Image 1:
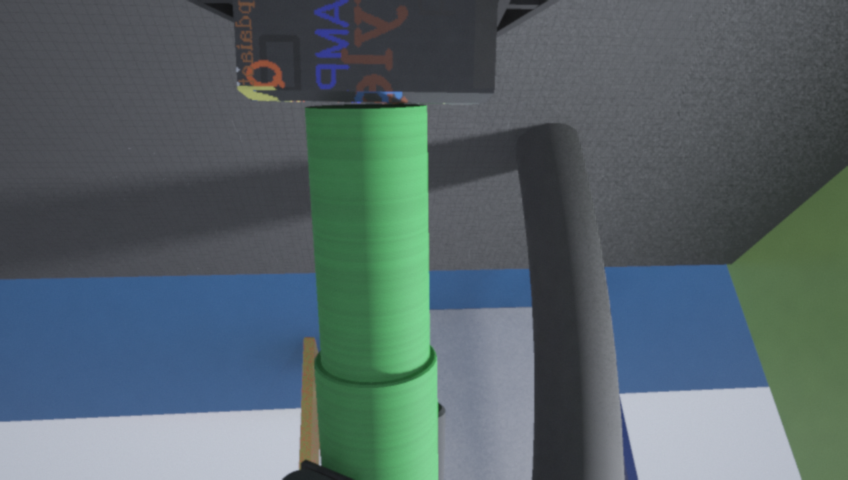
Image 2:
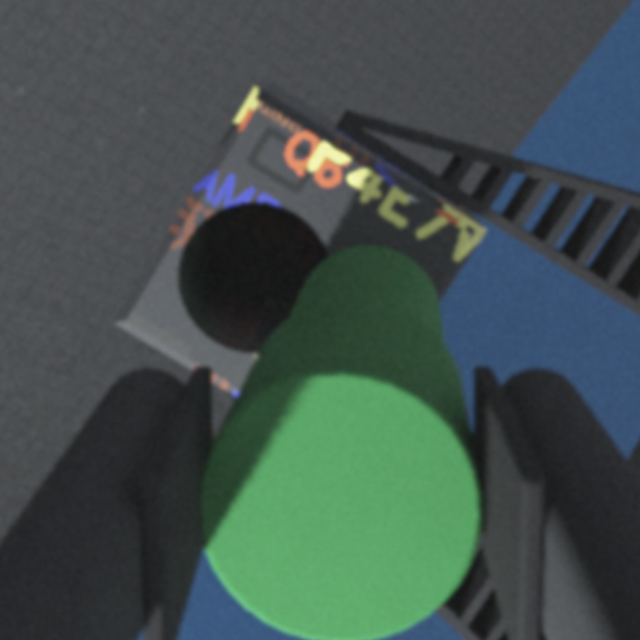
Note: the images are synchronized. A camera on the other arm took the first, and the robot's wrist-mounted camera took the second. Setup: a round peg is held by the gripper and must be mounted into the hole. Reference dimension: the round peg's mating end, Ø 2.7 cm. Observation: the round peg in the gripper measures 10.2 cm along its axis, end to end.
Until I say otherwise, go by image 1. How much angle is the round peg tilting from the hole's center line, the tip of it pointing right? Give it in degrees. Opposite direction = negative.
-2

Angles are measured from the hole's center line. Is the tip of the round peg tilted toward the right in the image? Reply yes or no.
no

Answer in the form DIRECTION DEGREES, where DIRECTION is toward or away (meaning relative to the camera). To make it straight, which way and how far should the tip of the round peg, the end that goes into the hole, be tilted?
away 2

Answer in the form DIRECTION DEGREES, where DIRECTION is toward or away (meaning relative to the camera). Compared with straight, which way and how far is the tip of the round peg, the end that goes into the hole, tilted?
toward 2

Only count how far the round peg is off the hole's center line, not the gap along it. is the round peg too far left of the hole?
yes

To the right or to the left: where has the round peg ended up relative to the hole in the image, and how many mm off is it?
To the left, 7 mm

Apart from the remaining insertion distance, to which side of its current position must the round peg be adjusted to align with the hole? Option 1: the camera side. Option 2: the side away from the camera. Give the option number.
2

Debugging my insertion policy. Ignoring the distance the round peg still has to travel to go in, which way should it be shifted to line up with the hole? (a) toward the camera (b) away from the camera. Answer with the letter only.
b

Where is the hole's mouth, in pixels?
(394, 103)

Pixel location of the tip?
(366, 106)

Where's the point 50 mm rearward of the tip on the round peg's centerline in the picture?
(374, 314)

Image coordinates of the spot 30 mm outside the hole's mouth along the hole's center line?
(393, 216)

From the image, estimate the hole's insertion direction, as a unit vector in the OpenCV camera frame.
[0.01, -0.98, -0.22]

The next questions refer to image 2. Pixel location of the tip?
(368, 316)

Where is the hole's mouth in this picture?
(255, 278)

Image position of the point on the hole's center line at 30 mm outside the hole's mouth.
(242, 310)

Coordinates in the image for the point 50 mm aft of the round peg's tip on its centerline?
(358, 384)

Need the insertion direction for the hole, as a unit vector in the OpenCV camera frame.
[0.00, -0.17, 0.98]

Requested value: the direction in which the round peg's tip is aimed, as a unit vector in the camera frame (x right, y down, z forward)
[0.05, -0.17, 0.98]

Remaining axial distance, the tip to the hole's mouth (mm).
1 mm

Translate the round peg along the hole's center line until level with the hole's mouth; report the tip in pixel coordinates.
(368, 315)

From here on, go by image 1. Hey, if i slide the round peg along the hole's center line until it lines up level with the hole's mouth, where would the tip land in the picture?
(366, 102)
